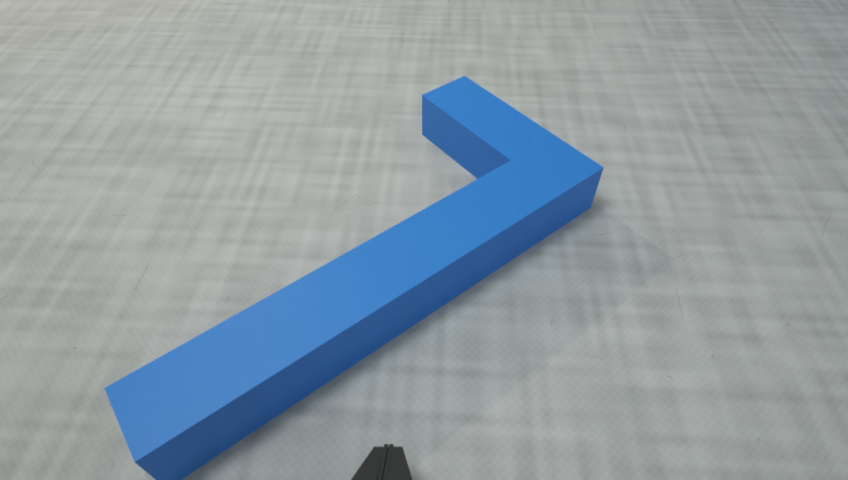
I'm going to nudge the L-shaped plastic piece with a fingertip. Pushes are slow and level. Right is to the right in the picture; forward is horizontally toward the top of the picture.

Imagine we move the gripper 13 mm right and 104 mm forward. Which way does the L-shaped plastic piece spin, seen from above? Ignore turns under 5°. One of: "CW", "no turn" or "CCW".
no turn

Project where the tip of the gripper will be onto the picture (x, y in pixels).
[435, 184]

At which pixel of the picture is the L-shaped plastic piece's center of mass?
[422, 237]

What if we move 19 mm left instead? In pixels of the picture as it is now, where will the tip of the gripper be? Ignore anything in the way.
[312, 468]

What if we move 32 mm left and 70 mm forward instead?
[302, 254]

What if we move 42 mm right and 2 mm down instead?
[556, 470]
